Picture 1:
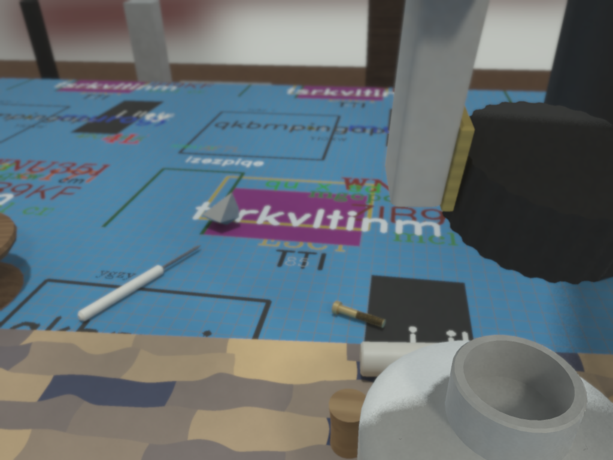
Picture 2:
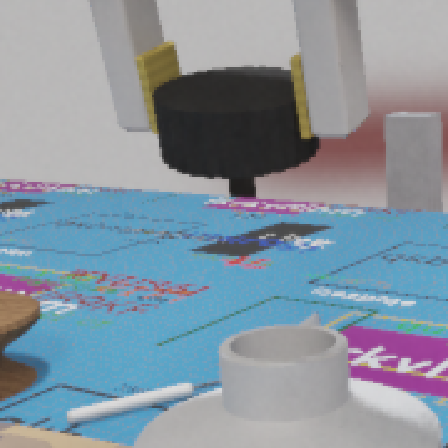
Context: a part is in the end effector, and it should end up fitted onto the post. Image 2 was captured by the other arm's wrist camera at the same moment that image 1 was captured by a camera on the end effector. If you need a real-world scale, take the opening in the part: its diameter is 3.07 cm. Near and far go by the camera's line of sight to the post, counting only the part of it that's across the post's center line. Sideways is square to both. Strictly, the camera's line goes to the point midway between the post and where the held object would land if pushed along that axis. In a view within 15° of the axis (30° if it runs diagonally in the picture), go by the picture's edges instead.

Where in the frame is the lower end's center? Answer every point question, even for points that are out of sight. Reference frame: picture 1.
[531, 214]
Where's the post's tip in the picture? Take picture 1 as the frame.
[517, 376]
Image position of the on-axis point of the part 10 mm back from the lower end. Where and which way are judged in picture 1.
[553, 170]
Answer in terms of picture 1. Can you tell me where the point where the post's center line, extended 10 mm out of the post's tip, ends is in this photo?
[526, 345]
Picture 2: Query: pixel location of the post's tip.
[283, 342]
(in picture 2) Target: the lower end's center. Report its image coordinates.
[241, 149]
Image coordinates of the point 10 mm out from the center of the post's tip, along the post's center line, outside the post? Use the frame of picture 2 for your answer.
[280, 301]
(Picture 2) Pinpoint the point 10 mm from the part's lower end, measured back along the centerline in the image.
[236, 105]
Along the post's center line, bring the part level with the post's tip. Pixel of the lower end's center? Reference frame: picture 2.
[255, 342]
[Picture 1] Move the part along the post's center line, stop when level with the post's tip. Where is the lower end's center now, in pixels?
[491, 381]
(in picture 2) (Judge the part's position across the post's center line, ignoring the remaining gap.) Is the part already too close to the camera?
No
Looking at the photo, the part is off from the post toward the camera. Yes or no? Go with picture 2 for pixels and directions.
No
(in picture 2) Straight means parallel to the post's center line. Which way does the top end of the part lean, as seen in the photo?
Left
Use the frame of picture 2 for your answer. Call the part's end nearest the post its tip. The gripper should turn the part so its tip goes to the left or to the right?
So the tip goes to the left.
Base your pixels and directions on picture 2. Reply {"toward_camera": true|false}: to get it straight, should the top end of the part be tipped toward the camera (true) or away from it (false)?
{"toward_camera": false}
